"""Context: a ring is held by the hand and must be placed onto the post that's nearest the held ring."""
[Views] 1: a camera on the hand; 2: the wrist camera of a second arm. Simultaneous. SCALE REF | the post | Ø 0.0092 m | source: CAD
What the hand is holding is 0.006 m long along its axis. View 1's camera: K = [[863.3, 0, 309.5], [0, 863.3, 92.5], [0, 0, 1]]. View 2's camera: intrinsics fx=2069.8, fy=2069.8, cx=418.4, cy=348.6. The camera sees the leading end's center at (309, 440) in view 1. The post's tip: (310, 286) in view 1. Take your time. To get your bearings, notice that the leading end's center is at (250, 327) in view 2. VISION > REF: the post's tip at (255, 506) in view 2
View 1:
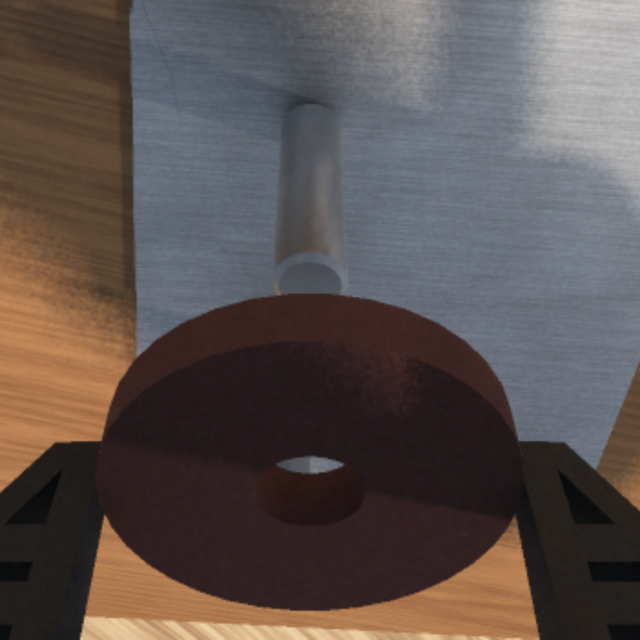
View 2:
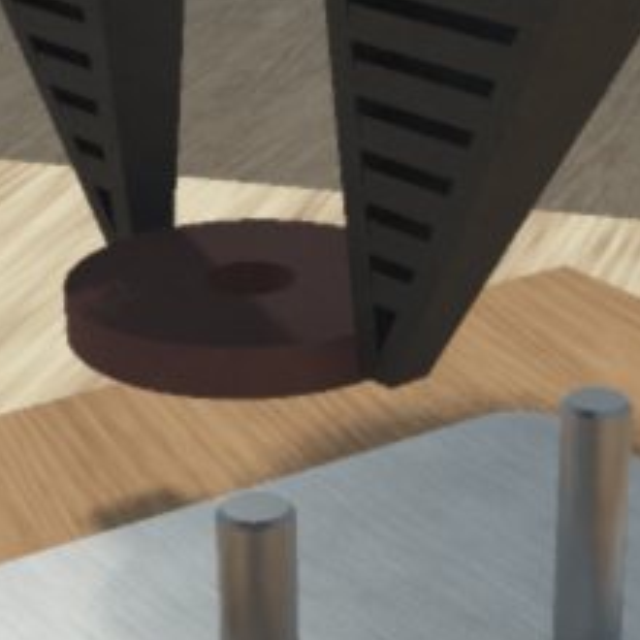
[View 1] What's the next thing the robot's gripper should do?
It's lined up and straight, so guide it straight on.
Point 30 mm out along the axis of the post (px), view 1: (309, 518)
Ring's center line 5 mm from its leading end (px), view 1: (309, 485)
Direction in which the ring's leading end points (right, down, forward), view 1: [0.00, -0.51, 0.86]
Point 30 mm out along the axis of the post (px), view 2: (248, 255)
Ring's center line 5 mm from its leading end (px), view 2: (249, 284)
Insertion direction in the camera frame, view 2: [-0.01, 0.92, 0.38]
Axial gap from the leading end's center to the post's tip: 21.7 mm
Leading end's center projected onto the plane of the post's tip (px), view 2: (255, 506)
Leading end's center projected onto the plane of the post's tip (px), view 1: (310, 286)
